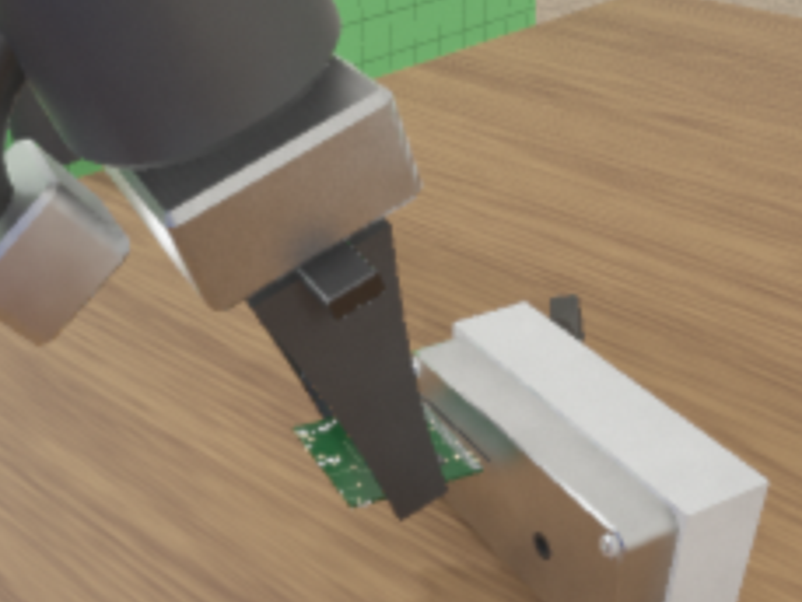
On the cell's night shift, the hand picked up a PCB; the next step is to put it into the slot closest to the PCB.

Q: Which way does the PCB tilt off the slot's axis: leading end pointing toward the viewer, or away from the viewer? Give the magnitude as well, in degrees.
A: 0°
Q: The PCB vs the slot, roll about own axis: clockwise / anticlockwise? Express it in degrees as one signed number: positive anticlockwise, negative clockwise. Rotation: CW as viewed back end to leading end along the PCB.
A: -1
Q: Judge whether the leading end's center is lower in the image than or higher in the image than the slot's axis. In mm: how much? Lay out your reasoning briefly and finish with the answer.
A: Leading end at (449, 432), slot at (452, 425)
Gap along the axis ≈ 2.1 mm
Pushed straight in, it lands at (454, 430)
Its miss has a component of 5.4 px toward the bottom of the picture
Scale that way ≈ 3.05 px/mm
Offset = 5.4 / 3.05 = 1.8 mm
Answer: lower, 1.8 mm
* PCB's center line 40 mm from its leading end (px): (338, 461)
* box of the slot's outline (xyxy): [418, 391, 490, 463]
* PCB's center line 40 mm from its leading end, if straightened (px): (340, 469)
